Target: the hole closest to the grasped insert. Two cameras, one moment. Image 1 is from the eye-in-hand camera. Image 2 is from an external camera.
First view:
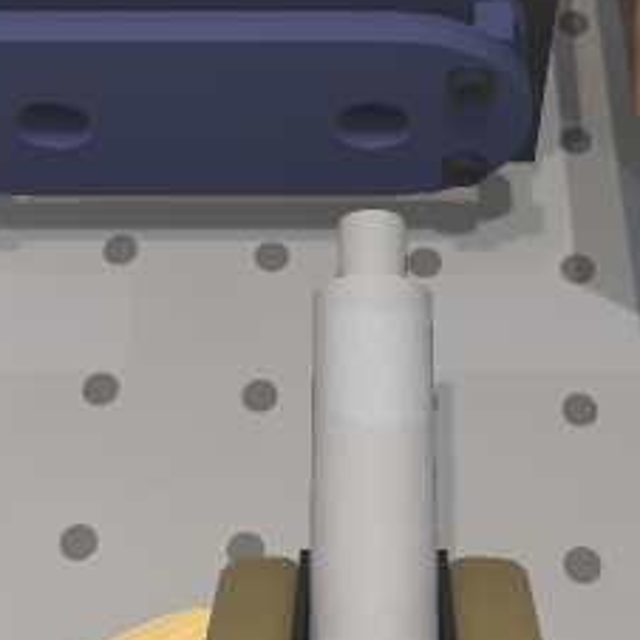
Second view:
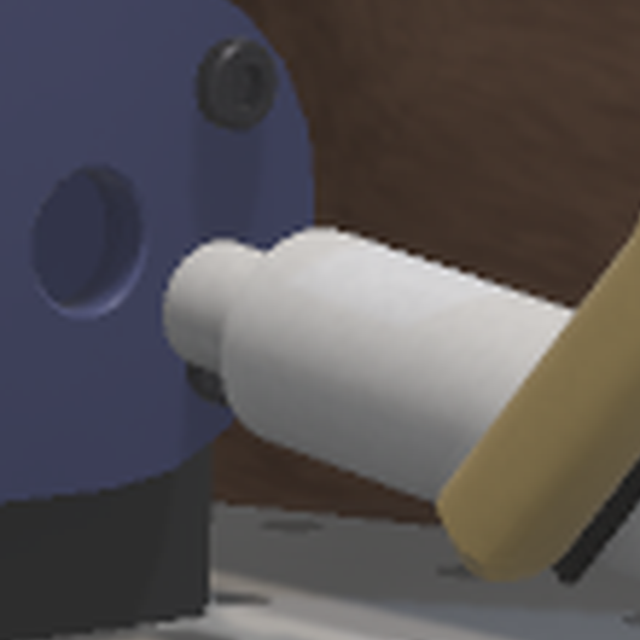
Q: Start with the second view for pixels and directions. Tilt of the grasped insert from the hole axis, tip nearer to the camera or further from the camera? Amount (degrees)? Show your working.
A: If it were straight, the grasped insert would be seen about 41° from end-on
It's seen about 43° from end-on
Its rear end leans 43 - 41 = 2° further from the camera, so its tip points nearer to the camera
So: nearer, 2°

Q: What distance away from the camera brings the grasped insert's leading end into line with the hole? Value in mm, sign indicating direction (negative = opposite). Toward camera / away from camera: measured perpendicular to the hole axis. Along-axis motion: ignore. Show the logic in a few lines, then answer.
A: The second view: tip at (210, 301), hole at (90, 241)
The first view: tip at (372, 223), hole at (372, 125)
Let g be the gap along the axis, d the offset away from the second view's camera, and s the offset downward in the second view
s ≈ 1.6 mm
In the second view it looks 5.8 mm out along the axis: 0.64 g + 0.77 d = 5.8
In the first view it looks -0.1 mm across the axis (right is positive): 0.97 d - 0.23 s = -0.1
Solving: g = 8.7 mm, d = 0.3 mm
So: -0.3

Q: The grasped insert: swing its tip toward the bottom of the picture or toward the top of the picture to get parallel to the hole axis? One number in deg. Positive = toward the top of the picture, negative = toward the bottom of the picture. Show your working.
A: Tip at (210, 301)
10 mm back along its center line: (355, 354)
If it were straight, that would be at (356, 332)
The difference has a component of 21.9 px toward the bottom of the picture
At about 23.03 px/mm, that's 21.9 / 23.03 = 1.0 mm
Its rear end leans asin(1.0 / 10) = 6° that way, so its tip points toward the top of the picture
So: -6

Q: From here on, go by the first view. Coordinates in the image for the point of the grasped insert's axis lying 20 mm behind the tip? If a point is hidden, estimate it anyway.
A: (373, 456)

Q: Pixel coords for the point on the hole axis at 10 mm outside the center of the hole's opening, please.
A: (372, 227)

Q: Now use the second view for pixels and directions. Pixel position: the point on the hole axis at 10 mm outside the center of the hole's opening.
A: (231, 270)

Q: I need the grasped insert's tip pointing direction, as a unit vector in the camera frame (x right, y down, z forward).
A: [-0.57, -0.34, 0.75]

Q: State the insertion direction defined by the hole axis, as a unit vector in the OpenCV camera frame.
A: [-0.57, -0.24, 0.78]

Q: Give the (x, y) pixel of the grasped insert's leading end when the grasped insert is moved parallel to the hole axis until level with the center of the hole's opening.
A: (88, 276)

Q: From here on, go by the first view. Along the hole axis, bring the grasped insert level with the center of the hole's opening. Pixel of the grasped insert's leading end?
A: (372, 136)

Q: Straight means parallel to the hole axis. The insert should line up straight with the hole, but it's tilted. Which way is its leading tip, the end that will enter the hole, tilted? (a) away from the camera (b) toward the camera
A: b
